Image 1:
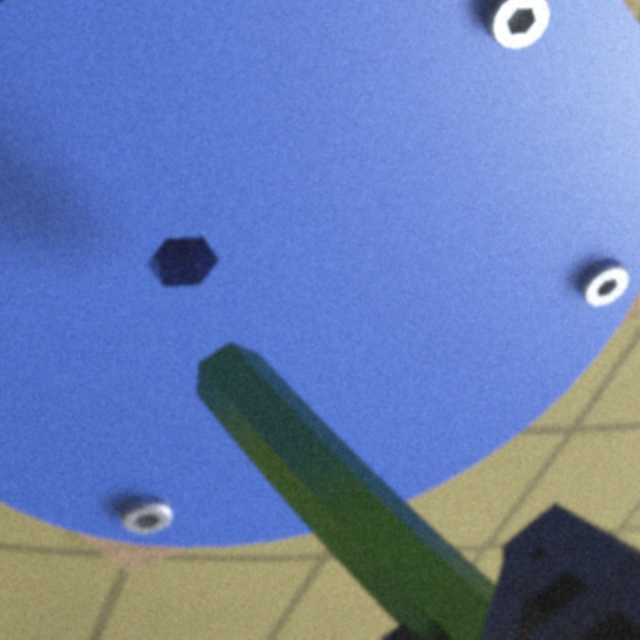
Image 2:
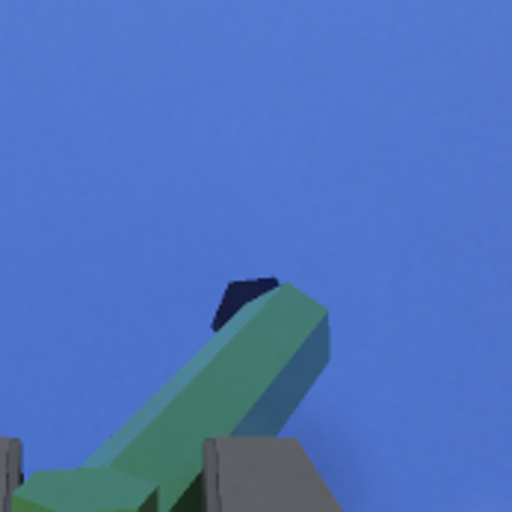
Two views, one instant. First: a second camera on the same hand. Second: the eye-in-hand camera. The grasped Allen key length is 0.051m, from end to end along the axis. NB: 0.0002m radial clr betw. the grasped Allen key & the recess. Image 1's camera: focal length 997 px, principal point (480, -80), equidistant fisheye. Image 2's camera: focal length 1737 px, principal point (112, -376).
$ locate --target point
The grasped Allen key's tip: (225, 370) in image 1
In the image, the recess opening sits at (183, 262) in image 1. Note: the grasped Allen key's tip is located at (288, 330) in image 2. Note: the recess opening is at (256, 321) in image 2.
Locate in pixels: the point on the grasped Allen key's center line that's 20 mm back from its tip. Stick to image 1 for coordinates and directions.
(346, 505)

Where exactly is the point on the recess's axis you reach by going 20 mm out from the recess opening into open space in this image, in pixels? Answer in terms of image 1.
(230, 417)

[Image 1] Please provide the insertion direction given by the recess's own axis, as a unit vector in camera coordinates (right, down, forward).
[-0.41, -0.38, 0.83]

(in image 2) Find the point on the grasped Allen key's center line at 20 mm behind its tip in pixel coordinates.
(225, 405)

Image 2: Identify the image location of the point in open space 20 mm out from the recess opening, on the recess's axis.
(281, 414)

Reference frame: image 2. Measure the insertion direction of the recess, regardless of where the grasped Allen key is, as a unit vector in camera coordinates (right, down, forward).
[0.00, 0.09, 1.00]

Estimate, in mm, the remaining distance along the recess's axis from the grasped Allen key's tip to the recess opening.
12.1 mm

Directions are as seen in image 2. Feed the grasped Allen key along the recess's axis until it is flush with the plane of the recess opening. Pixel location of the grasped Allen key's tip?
(273, 282)

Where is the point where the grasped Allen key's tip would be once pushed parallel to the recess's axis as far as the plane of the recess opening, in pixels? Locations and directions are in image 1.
(197, 282)

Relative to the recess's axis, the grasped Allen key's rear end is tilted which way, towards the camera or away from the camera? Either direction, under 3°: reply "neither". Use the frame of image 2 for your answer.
towards

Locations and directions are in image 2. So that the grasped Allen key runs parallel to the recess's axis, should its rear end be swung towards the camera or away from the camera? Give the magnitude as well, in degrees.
8.9° away

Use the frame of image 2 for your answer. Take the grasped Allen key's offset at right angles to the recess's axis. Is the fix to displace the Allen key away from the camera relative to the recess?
Yes

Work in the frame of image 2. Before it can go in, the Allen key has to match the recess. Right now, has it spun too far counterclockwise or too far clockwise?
counterclockwise

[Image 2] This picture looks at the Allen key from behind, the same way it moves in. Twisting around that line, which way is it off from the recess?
Counterclockwise.

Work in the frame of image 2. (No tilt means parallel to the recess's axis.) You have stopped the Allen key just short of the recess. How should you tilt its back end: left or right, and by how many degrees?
Right, 14.8°

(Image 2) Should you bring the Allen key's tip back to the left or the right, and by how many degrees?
The left, 14.8°

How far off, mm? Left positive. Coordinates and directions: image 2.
-2.1 mm

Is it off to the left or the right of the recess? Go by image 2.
right
